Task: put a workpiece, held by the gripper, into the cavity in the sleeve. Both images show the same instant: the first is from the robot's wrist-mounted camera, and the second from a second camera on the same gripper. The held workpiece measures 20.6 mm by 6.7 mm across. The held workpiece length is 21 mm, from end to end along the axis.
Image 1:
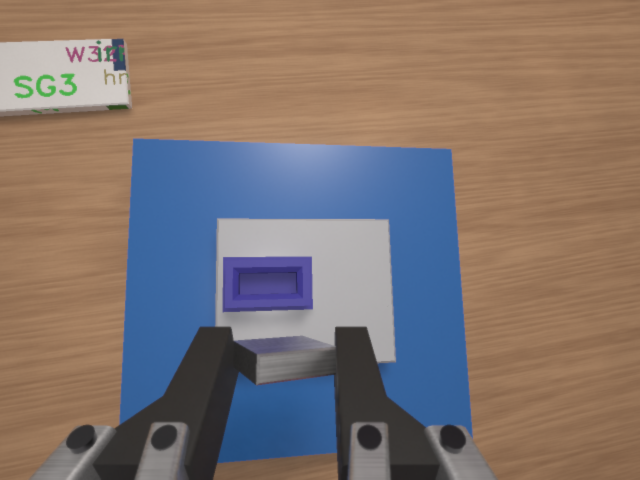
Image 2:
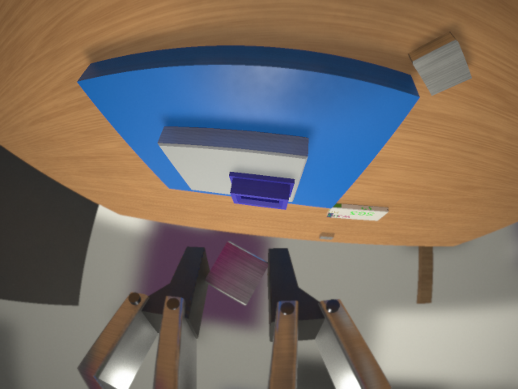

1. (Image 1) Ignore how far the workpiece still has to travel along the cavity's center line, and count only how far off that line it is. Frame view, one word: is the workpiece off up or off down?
down
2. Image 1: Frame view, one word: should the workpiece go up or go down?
up
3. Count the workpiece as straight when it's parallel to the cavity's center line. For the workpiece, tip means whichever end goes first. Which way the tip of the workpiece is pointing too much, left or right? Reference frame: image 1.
It points too much to the left.
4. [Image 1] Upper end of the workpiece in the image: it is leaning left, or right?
right
